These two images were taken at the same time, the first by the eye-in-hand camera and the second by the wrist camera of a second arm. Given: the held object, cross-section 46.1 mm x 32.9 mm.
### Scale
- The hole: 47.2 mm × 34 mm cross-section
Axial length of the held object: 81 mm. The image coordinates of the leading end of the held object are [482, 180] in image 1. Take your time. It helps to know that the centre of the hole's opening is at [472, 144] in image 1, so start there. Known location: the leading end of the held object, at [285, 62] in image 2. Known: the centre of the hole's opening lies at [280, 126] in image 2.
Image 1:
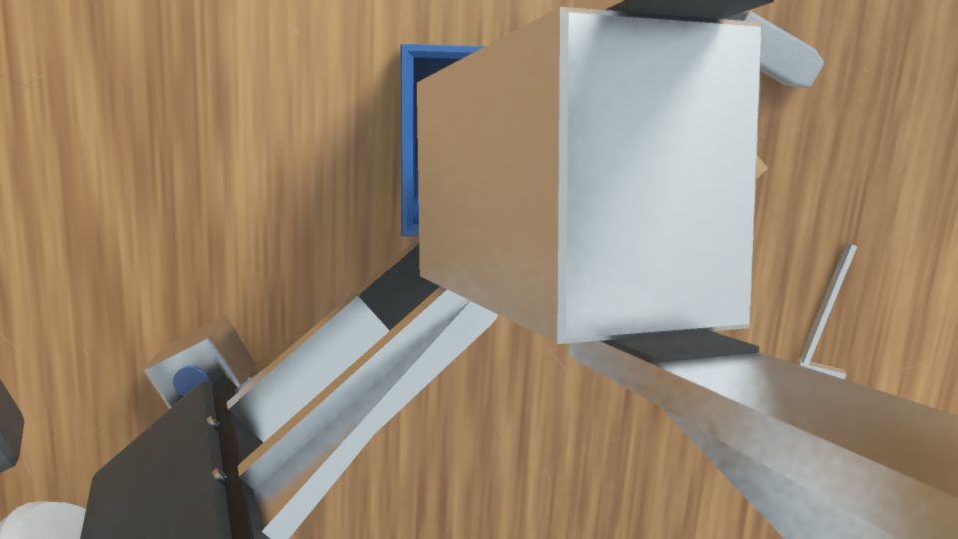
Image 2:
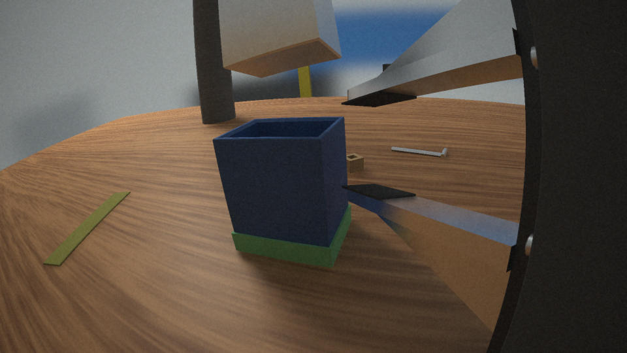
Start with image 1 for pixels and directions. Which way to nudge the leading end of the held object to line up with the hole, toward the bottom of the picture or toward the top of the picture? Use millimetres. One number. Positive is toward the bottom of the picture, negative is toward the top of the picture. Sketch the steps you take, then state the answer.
Tip at [482, 180], hole at [472, 144]
Gap along the axis ≈ 31.0 mm
Pushed straight in, it lands at [473, 165]
Its miss has a component of 20.6 px toward the bottom of the picture
Scale that way ≈ 3.5 px/mm
Offset = 20.6 / 3.5 = 5.9 mm
Final answer: -5.9
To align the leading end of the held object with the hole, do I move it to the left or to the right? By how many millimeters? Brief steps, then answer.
Tip at [482, 180], hole at [472, 144]
Gap along the axis ≈ 31.0 mm
Pushed straight in, it lands at [473, 165]
Its miss has a component of 0.7 px to the right
Scale that way ≈ 3.47 px/mm
Offset = 0.7 / 3.47 = 0.2 mm
Final answer: Left, 0.2 mm
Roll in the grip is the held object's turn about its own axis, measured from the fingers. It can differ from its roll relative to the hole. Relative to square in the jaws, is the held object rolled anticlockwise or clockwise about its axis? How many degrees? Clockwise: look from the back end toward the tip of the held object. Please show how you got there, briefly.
Across its tip, its midline runs from [481, 89] to [482, 269]
Square in the fingers, that would run from [481, 89] to [482, 269]
So it's rolled about 0°
Final answer: 0 degrees
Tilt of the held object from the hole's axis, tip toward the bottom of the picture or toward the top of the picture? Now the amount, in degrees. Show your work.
Tip at [482, 180]
50 mm back along its center line: [570, 180]
If it were straight, that would be at [504, 220]
The difference has a component of 37.8 px toward the top of the picture
At about 5.41 px/mm, that's 37.8 / 5.41 = 7.0 mm
Its back end leans asin(7.0 / 50) = 8° that way, so its tip points toward the bottom of the picture
Final answer: Down, 8 degrees
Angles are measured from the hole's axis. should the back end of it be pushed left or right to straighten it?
left
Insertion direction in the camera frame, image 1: [-0.08, -0.26, 0.96]
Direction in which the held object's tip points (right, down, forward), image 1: [-0.32, -0.11, 0.94]
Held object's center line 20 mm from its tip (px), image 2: [279, 23]
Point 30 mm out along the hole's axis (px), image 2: [273, 65]
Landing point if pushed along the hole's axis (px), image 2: [291, 125]
